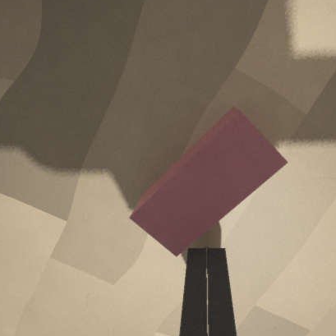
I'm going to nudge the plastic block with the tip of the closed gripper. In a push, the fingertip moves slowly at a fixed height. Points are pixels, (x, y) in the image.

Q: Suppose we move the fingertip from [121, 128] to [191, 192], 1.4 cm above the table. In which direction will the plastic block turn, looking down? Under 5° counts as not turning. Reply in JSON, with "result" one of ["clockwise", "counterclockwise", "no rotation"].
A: {"result": "counterclockwise"}
